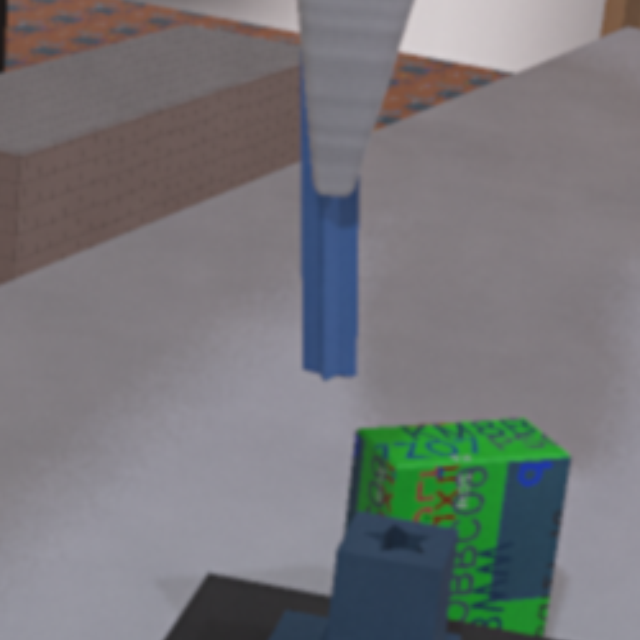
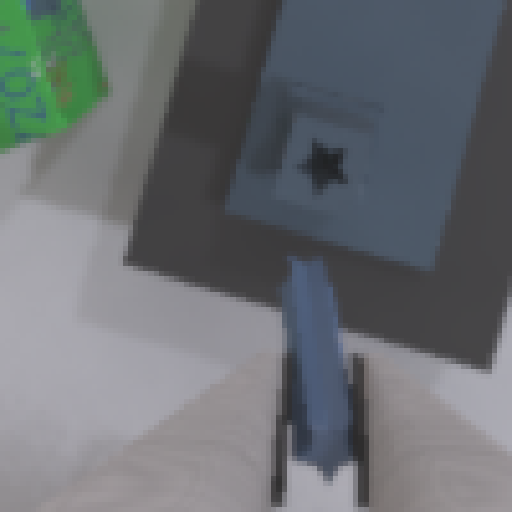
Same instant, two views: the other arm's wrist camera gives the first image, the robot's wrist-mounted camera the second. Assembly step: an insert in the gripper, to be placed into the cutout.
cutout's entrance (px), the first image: x=398, y=539
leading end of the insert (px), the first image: x=331, y=371
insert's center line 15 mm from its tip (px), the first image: x=332, y=266
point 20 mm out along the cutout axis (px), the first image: x=415, y=403
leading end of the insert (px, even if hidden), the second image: x=305, y=277
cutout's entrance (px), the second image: x=323, y=166
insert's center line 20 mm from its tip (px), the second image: x=314, y=341
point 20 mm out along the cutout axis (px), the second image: x=323, y=195
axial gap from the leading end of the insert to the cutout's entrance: 22.6 mm
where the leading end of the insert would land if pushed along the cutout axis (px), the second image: x=308, y=234
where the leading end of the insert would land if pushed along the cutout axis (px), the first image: x=315, y=525
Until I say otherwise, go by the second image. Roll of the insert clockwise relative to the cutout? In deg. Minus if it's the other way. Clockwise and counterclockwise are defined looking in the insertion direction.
-15
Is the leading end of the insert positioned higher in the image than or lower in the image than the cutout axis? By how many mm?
lower, 11.3 mm
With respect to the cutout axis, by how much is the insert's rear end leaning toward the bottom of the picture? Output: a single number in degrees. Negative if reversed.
6
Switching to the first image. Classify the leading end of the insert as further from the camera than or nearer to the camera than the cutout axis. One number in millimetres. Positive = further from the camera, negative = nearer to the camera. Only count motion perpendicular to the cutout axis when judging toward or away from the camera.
1.3
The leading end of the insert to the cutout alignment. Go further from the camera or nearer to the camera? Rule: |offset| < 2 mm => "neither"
neither
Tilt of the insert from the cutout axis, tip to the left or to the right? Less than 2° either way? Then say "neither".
right
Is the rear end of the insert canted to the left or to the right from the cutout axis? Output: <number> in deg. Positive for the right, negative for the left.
-5
